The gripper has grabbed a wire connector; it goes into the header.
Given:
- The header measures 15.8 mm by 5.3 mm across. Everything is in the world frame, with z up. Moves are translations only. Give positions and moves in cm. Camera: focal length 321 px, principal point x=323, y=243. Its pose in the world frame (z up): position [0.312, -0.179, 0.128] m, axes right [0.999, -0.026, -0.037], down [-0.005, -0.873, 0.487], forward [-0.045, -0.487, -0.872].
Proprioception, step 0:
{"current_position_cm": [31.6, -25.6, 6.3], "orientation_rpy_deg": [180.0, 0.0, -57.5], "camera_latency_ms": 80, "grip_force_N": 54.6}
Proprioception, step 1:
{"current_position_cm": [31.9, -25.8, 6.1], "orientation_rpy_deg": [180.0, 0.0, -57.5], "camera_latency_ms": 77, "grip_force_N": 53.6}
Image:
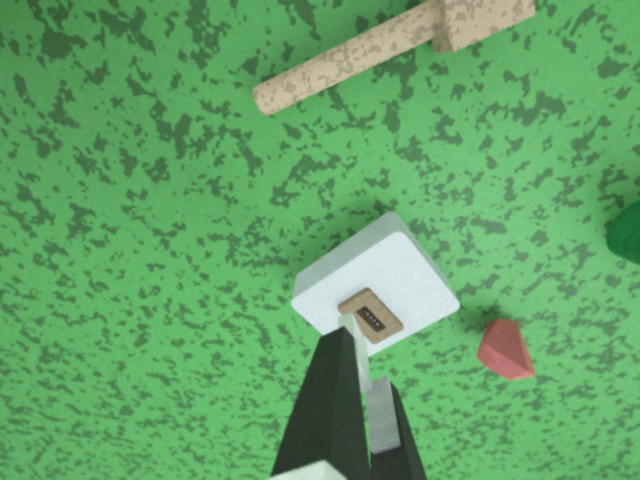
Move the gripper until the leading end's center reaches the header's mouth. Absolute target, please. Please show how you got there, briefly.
Now at [31.9, -25.8, 6.1]
Move by [0.9, -1.7, -2.4]
x: 31.9 + 0.9 = 32.8
y: -25.8 - 1.7 = -27.5
z: 6.1 - 2.4 = 3.7
Answer: [32.8, -27.5, 3.7]
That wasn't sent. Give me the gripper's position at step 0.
[31.6, -25.6, 6.3]
